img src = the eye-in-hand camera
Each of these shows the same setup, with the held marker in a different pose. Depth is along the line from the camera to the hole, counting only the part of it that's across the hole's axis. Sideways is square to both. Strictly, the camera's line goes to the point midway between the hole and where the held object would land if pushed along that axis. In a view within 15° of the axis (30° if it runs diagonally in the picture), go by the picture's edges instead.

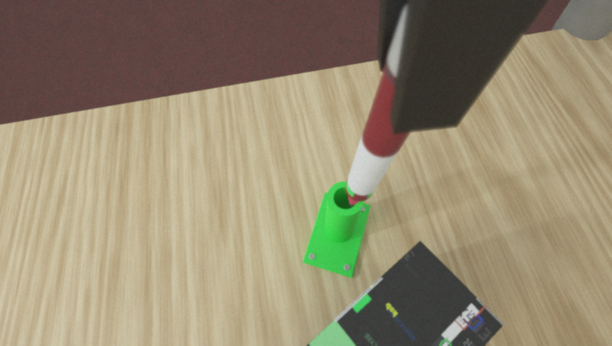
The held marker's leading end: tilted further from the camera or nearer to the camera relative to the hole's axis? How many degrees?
5 degrees further
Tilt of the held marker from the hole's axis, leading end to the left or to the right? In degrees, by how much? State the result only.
3 degrees left
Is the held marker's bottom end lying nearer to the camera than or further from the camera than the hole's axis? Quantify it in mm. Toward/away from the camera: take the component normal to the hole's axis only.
3 mm nearer
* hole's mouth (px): [345, 198]
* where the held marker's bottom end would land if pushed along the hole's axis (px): [351, 205]
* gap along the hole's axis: 0 mm

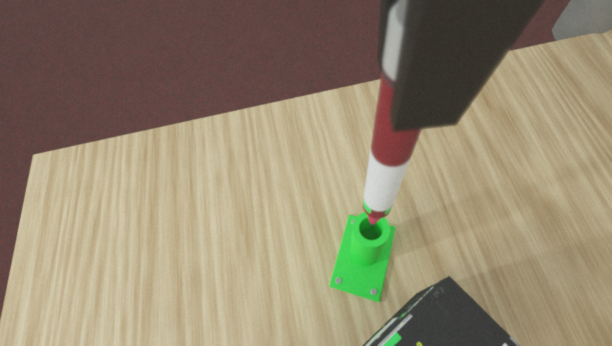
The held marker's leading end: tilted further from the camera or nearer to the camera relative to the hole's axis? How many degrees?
0 degrees
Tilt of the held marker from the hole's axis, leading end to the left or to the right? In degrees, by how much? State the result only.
0 degrees
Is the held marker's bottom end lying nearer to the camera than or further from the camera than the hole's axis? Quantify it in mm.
0 mm
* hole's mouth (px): [370, 228]
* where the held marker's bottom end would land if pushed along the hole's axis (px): [370, 228]
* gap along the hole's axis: 8 mm

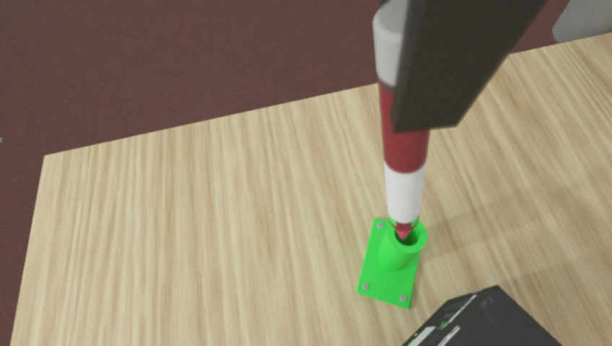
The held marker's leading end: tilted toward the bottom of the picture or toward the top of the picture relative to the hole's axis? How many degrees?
4 degrees down
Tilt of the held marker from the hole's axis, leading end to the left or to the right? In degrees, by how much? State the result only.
8 degrees right
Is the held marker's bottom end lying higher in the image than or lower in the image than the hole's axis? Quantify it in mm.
4 mm lower
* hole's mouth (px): [407, 233]
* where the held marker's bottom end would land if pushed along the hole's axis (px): [402, 240]
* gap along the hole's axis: 3 mm

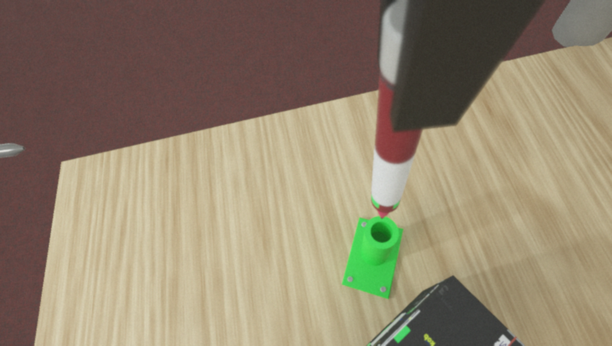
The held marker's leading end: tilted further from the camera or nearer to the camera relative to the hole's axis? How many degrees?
2 degrees further
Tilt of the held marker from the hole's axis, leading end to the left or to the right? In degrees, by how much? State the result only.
1 degree right
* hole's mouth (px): [381, 232]
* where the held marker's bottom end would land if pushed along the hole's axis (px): [377, 231]
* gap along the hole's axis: 28 mm

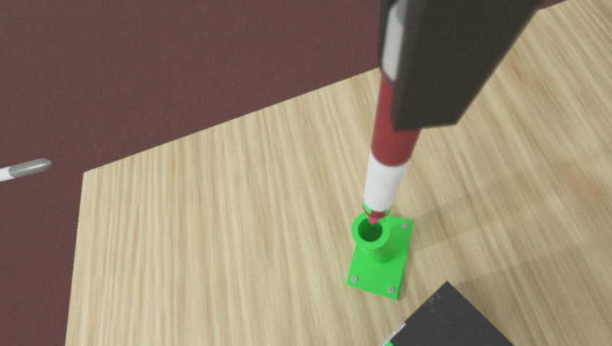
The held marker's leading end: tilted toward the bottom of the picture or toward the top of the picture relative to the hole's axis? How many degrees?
3 degrees down
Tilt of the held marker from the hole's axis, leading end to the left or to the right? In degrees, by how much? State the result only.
11 degrees left
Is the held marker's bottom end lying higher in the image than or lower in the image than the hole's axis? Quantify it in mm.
3 mm higher
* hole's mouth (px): [370, 229]
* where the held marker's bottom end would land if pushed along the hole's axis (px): [372, 224]
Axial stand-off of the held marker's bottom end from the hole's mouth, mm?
Hard to tell from nearly end-on: about 0 to 7 mm. A look from the side would settle it.

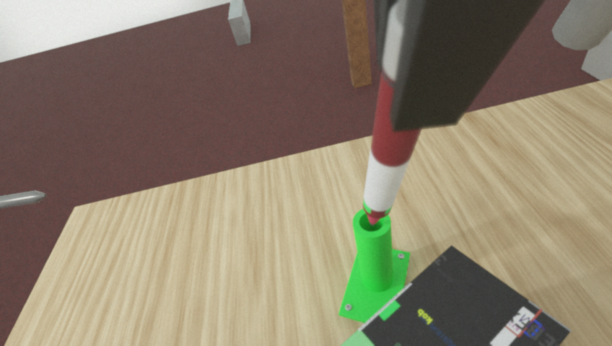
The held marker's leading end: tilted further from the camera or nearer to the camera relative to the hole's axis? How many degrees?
21 degrees further
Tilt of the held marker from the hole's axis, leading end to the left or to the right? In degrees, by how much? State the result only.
6 degrees left
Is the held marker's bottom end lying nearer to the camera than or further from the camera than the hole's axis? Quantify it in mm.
2 mm nearer
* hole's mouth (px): [371, 221]
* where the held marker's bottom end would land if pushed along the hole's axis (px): [372, 225]
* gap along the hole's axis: 0 mm

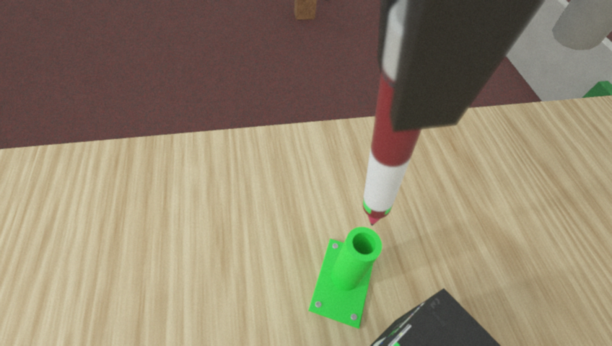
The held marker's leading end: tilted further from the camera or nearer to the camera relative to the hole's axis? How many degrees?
13 degrees further
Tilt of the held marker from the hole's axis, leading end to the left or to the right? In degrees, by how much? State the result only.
4 degrees right
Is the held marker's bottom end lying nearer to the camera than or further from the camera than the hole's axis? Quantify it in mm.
5 mm further
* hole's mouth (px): [364, 243]
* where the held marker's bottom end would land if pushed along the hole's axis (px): [365, 235]
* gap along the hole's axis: 15 mm
